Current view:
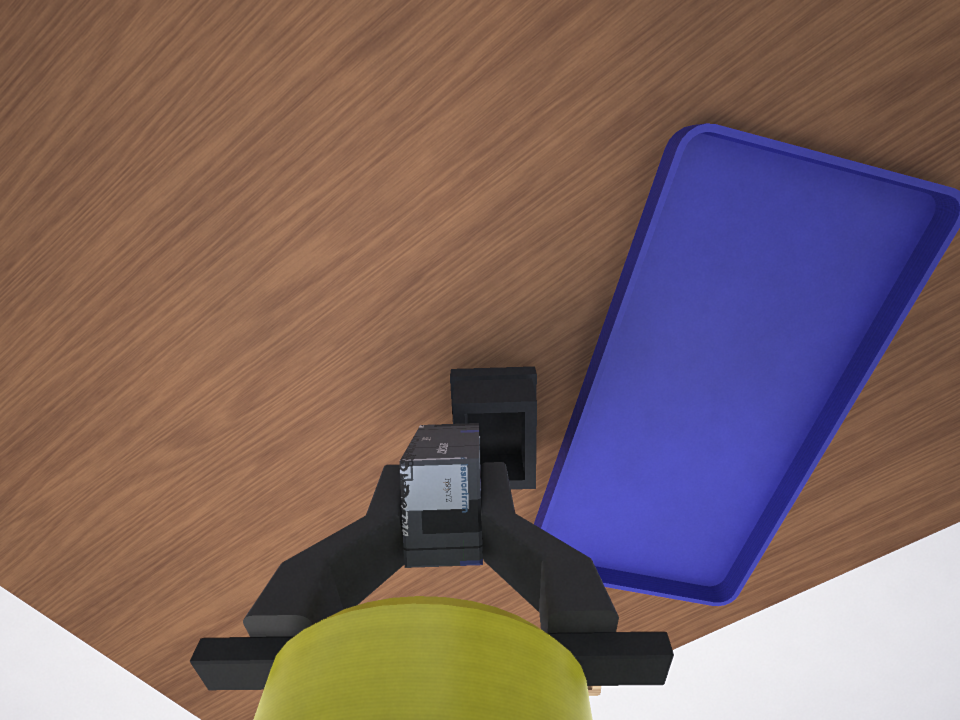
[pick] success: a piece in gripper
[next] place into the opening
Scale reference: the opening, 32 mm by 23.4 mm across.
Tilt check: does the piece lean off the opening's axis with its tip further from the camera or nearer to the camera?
Further

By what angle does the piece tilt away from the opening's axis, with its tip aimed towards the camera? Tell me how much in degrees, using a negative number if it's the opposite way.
-19

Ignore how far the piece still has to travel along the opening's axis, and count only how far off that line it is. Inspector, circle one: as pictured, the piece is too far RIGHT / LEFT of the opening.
Left

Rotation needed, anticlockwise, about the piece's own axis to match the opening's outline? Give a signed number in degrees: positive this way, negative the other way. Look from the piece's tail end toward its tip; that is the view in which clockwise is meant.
0

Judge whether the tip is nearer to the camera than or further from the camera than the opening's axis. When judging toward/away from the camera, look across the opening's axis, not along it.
Further

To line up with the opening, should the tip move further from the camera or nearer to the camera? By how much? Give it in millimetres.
3.3 mm nearer

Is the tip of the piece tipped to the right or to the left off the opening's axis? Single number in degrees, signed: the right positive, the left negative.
0

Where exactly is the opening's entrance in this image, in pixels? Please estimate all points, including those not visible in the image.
(495, 448)

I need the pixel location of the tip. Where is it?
(451, 463)

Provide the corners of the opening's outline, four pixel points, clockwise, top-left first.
(464, 413), (525, 412), (524, 480), (468, 481)

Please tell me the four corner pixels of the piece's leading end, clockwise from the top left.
(423, 426), (476, 424), (479, 498), (426, 500)

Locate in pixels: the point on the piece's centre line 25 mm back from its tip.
(447, 483)

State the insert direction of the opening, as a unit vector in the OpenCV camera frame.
[0.00, -0.39, 0.92]

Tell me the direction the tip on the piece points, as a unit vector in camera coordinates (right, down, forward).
[-0.01, -0.07, 1.00]

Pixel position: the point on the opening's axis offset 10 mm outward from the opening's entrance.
(496, 462)

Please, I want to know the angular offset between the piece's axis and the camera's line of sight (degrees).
16

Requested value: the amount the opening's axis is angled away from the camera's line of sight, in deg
33

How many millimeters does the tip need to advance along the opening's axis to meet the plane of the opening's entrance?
6.1 mm

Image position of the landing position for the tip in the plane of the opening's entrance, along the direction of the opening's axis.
(452, 454)

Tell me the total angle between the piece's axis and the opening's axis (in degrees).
19
